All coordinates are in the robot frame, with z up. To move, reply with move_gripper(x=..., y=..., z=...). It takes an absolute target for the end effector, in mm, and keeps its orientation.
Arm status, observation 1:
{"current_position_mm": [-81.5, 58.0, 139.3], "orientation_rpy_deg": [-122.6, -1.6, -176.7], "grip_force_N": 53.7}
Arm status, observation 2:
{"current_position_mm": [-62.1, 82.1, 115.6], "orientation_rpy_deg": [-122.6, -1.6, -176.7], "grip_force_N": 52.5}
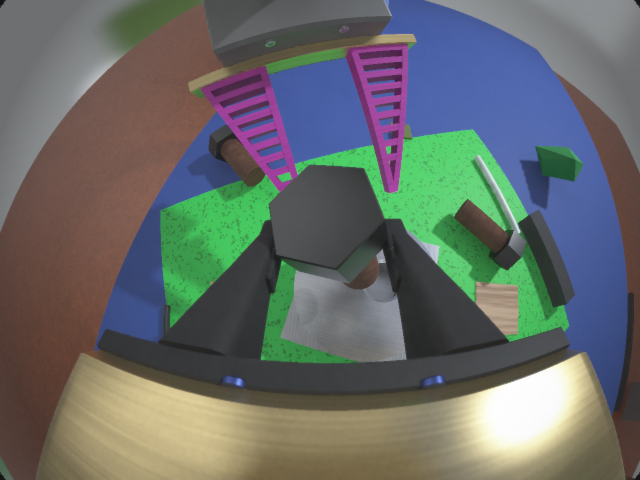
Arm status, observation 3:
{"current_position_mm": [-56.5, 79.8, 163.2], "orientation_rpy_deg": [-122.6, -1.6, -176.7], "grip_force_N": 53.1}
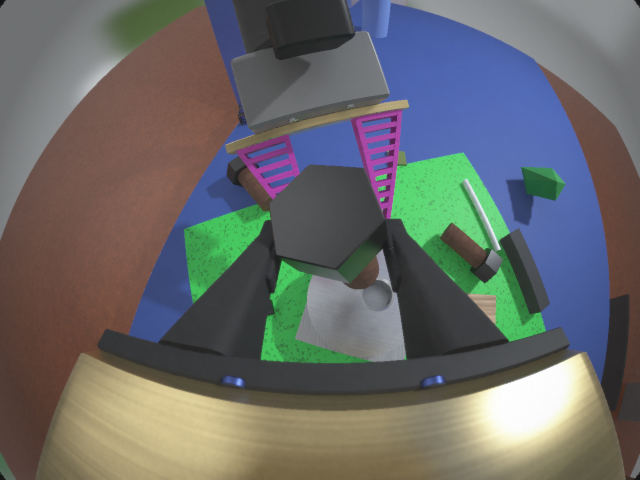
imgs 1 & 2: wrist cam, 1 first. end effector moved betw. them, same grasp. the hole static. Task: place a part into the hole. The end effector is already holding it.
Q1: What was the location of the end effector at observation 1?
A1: [-81.5, 58.0, 139.3]
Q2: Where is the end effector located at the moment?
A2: [-56.5, 79.8, 163.2]
